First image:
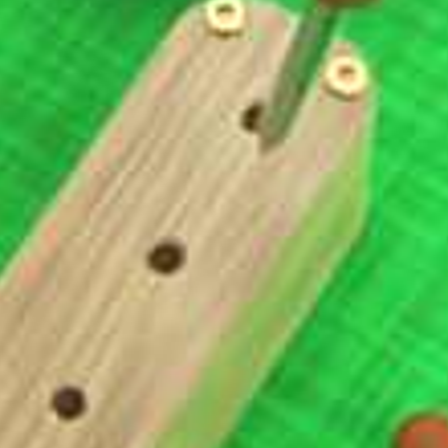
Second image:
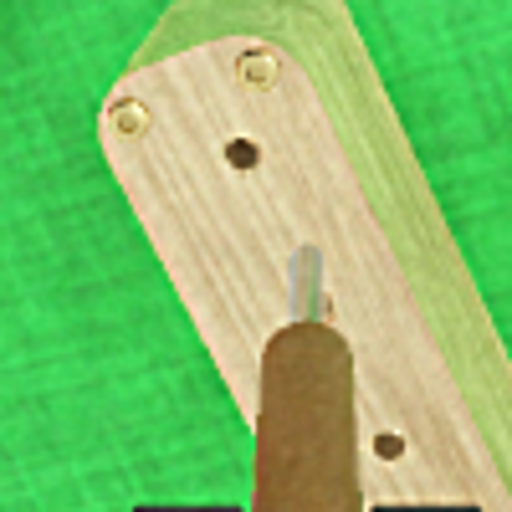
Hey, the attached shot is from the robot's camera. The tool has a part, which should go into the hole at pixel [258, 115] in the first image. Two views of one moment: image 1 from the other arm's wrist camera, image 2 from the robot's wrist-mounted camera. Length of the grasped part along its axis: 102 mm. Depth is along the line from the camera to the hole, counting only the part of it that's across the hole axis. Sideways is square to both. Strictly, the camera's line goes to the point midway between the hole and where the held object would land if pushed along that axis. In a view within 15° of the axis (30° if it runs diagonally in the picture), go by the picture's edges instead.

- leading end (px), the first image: (262,153)
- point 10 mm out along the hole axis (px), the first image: (257,72)
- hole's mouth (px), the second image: (241,156)
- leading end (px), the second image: (307,244)
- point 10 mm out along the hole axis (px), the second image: (225,189)
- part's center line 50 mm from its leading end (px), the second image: (307,401)
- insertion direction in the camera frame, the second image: [0.16, -0.45, 0.88]
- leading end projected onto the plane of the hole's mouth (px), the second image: (320,206)
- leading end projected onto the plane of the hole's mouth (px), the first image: (262,198)
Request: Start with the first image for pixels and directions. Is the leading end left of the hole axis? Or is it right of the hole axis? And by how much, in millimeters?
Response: right, 0.4 mm
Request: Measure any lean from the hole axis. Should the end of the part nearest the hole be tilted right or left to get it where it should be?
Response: right
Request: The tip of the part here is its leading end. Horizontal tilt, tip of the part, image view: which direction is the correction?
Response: Right
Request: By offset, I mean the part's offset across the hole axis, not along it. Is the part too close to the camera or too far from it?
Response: Too close
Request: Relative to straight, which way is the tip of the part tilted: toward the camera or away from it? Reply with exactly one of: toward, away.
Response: away
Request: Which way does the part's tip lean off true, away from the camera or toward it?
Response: Away
